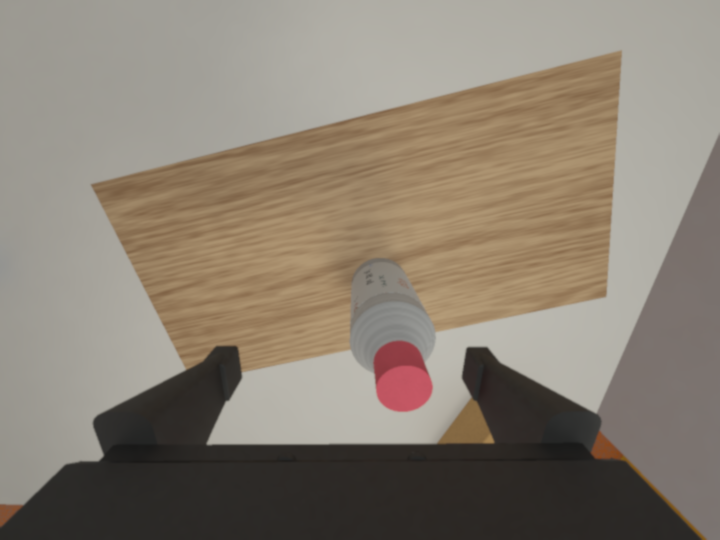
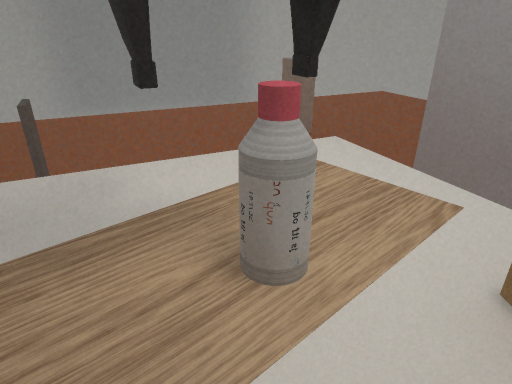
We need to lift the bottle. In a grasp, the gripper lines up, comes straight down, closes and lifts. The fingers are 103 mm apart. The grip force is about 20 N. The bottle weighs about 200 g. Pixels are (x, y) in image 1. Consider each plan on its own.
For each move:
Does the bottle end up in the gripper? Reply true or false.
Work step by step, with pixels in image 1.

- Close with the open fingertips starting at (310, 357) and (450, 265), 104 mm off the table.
Way in: clear.
The fingers overlap it by 13 mm from their tips.
They meet a corner or a slope.
That's too steep for friction to hold.
Answer: false

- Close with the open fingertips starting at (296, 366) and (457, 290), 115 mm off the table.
Way in: clear.
The fingers overlap it by 28 mm from their tips.
They meet a corner or a slope.
That's too steep for friction to hold.
Answer: false
